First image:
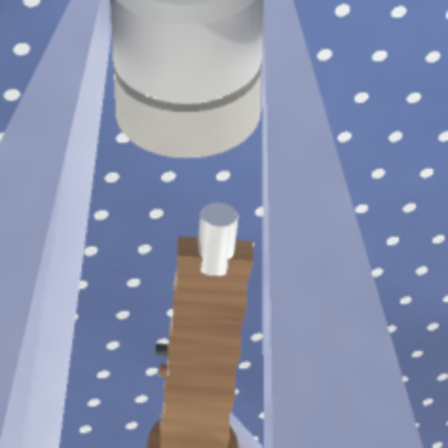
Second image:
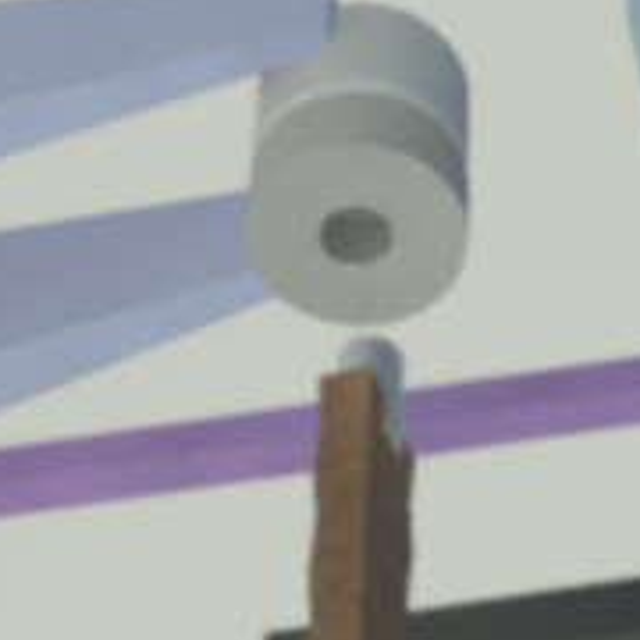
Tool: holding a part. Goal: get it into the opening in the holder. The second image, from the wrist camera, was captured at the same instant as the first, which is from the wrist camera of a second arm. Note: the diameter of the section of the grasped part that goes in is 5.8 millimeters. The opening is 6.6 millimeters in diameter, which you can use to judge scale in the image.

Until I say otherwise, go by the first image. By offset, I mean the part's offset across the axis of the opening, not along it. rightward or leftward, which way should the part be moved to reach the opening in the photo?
leftward
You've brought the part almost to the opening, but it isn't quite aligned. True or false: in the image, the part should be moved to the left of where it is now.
True
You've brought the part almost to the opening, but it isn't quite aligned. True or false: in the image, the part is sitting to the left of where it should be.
False
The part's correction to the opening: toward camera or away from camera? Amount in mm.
Toward camera, 3.3 mm.
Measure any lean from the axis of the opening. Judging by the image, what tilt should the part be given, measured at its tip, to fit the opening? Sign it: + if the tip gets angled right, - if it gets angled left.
-5°
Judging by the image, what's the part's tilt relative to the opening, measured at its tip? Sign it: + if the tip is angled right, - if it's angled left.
5°
